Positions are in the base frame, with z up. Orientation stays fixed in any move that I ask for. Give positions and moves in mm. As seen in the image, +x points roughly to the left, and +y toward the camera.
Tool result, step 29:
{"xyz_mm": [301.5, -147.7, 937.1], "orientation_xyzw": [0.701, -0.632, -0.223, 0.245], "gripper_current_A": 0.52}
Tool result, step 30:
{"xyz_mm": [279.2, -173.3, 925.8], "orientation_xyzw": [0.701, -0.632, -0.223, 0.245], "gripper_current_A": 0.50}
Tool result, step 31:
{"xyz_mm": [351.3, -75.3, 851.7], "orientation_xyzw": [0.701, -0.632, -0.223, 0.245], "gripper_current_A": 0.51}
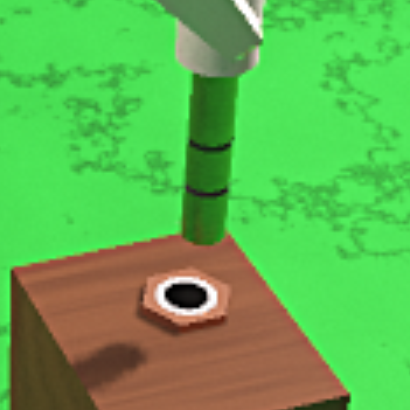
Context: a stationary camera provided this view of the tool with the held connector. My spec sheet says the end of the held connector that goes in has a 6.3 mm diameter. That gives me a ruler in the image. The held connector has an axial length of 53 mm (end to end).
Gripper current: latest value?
0.51 A
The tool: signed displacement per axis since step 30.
[72.1, 98.0, -74.1]
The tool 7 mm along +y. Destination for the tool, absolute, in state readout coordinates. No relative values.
[351.3, -68.3, 851.7]
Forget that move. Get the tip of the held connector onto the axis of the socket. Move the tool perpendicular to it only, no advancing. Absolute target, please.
[352.7, -78.7, 851.7]
